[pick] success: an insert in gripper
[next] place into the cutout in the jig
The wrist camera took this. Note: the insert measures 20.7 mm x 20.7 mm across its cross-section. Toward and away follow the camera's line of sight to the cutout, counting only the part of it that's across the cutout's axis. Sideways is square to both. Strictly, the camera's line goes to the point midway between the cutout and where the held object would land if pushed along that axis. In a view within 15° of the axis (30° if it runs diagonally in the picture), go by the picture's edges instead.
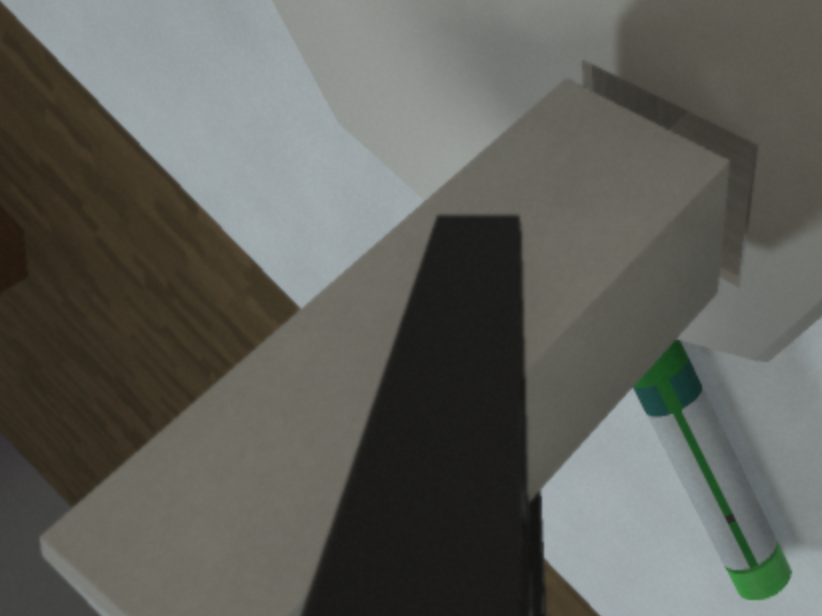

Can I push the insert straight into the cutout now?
No. Shift the insert 1 mm toward the bottom of the picture and 2 mm further from the camera. Then slide it straight in.
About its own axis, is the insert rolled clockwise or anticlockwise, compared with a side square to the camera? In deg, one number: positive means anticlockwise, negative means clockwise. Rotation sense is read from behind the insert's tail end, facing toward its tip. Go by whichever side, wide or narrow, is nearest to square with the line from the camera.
30
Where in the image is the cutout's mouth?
(664, 178)
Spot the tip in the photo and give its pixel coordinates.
(649, 185)
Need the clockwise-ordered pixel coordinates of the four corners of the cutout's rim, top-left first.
(587, 67), (751, 147), (735, 281), (592, 203)
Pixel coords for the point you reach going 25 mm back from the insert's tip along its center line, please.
(500, 331)
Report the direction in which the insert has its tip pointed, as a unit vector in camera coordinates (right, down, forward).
[0.61, -0.65, 0.44]
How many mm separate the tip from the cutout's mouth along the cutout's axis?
3 mm
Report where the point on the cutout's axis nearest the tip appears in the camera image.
(646, 195)
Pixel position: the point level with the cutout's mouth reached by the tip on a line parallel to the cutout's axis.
(666, 167)
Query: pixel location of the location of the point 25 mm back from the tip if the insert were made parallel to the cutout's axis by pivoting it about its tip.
(501, 330)
